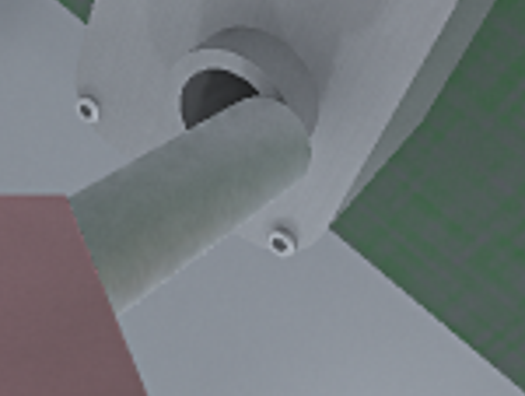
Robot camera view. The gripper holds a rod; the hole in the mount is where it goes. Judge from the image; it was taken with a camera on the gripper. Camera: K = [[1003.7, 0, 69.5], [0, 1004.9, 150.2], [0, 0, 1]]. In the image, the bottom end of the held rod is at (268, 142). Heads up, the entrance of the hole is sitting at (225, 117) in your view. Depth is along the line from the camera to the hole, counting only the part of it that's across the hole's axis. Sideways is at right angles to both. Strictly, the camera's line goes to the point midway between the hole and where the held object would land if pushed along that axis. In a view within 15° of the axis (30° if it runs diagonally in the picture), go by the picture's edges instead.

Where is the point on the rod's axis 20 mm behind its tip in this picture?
(201, 185)
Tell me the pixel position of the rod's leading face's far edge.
(242, 163)
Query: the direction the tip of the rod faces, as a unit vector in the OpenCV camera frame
[0.62, -0.31, 0.72]
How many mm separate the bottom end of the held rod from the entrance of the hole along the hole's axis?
2 mm
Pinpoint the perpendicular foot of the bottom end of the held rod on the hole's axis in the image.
(217, 123)
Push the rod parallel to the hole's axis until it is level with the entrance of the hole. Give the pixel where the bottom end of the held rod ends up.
(275, 135)
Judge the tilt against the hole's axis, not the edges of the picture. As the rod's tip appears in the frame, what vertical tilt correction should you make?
Tip tilted up
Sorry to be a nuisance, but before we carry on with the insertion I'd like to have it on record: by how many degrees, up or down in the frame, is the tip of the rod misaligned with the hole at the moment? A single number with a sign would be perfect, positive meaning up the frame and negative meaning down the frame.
-6°
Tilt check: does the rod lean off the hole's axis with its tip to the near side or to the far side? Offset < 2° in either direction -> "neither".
Far side
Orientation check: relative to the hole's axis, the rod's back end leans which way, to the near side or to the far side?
Near side
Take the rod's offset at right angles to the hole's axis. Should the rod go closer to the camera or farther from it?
Farther
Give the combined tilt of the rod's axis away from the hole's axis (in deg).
9
